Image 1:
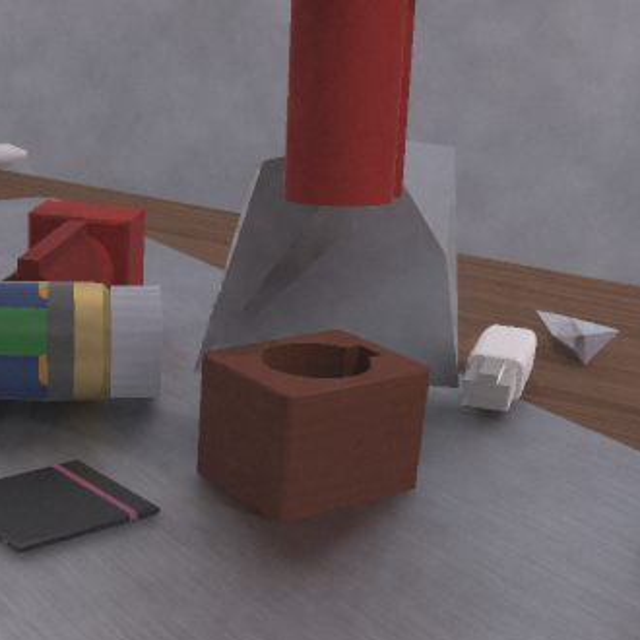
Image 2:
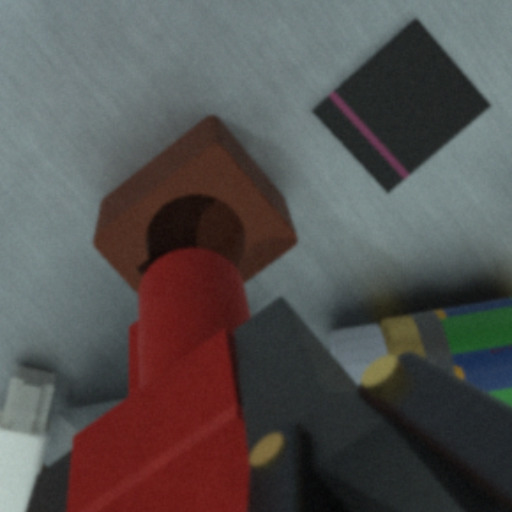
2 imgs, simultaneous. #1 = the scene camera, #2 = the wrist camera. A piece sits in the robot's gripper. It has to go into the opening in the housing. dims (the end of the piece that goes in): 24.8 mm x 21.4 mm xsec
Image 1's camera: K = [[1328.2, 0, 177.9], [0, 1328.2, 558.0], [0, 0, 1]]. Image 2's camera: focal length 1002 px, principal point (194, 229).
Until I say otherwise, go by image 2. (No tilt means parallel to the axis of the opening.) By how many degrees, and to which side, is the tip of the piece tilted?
2° to the left
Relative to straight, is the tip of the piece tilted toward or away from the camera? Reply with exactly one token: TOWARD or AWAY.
TOWARD
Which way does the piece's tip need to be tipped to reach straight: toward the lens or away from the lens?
Away from the lens, by 5°.
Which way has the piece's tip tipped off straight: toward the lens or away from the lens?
Toward the lens, by 5°.
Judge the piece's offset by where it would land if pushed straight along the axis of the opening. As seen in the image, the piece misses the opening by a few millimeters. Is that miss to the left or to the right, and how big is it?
To the left, 1.5 mm
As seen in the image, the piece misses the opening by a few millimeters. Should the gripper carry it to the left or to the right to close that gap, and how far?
To the right, 1.5 mm
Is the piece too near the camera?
Yes
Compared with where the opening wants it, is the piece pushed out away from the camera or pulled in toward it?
Pulled in
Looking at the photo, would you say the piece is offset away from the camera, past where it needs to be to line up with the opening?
No
